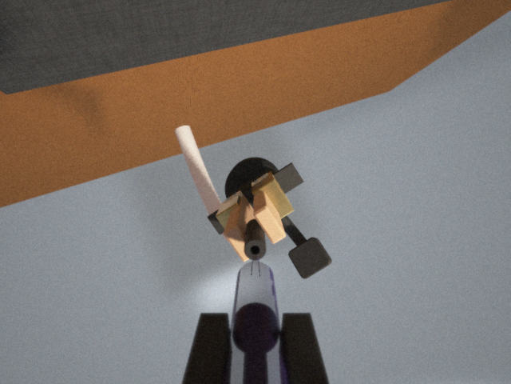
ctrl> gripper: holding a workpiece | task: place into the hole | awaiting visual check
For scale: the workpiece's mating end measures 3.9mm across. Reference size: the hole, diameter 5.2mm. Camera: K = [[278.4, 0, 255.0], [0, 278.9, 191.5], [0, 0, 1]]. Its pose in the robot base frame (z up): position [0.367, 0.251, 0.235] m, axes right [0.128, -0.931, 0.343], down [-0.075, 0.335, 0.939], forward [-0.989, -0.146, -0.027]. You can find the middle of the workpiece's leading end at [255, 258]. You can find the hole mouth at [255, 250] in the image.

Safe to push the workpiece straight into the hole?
Yes. It's lined up and straight, so guide it straight in.
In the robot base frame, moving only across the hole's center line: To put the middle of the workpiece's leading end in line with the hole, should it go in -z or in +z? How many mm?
+z, 0.3 mm
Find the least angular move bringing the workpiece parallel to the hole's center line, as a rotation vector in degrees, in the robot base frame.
[0, 0, 0]
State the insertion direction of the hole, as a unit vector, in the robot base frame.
[-0.96, -0.21, -0.21]
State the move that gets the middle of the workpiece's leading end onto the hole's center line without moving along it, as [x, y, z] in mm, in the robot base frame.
[-0.1, 0.3, 0.3]
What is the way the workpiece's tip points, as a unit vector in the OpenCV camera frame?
[0.00, -0.19, 0.98]
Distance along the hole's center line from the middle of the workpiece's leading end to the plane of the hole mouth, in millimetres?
10.9 mm
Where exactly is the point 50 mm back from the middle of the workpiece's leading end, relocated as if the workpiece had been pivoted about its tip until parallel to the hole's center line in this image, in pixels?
[255, 328]
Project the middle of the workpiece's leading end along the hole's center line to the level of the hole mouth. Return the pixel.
[255, 249]
